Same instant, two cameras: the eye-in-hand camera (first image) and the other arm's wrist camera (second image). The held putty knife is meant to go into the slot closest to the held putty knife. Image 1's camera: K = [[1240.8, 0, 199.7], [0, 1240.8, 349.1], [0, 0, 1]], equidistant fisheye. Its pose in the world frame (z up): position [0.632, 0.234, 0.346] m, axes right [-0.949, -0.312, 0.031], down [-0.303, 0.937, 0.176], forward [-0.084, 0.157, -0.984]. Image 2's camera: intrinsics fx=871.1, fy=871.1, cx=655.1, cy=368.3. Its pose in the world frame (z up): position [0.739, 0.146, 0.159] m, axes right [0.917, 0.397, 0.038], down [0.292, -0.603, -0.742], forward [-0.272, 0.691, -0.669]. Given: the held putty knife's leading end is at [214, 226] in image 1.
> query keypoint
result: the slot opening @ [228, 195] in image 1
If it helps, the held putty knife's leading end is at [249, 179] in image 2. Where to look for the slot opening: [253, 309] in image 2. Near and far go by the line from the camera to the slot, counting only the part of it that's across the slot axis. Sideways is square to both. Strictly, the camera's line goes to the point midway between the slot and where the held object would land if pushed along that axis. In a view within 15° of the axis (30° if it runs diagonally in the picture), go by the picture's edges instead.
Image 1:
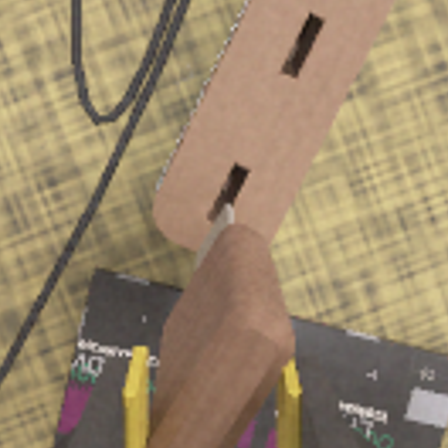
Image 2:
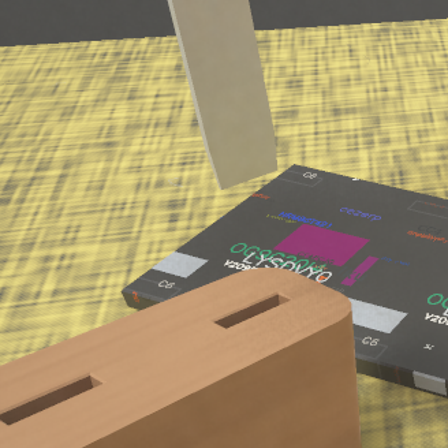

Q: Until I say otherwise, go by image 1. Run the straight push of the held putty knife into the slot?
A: No. Tilt the held putty knife's tail end 2 degrees left and 5 degrees down in the image, pivoting on its leading end. Twist it 6 degrees counterclockwise, as seen from its tail end. Move the held putty knife 2.4 mm right. Then slide it straight in.
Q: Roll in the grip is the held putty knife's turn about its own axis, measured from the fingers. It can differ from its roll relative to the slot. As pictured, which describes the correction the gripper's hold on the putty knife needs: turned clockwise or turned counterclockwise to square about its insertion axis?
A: It needs to be turned counterclockwise.
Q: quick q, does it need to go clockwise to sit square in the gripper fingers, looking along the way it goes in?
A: no
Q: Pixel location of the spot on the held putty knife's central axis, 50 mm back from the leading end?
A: [215, 266]
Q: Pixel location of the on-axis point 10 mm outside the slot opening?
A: [227, 204]
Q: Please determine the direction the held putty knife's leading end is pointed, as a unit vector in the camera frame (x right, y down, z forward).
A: [0.01, -0.24, 0.97]
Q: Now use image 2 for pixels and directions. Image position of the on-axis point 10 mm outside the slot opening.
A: [247, 265]
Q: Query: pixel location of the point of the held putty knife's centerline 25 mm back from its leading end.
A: [219, 44]
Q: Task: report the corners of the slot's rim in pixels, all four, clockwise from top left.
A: [212, 320], [278, 292], [291, 298], [226, 327]
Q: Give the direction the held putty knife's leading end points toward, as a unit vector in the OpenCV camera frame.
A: [-0.08, 0.78, 0.62]
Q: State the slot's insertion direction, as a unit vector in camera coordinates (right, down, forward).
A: [-0.13, 0.83, 0.54]
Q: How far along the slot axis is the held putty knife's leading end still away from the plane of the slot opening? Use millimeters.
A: 28.1 mm
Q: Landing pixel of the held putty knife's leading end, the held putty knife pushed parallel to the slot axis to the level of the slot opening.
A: [266, 309]
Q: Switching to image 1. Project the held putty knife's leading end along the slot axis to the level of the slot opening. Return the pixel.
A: [218, 198]
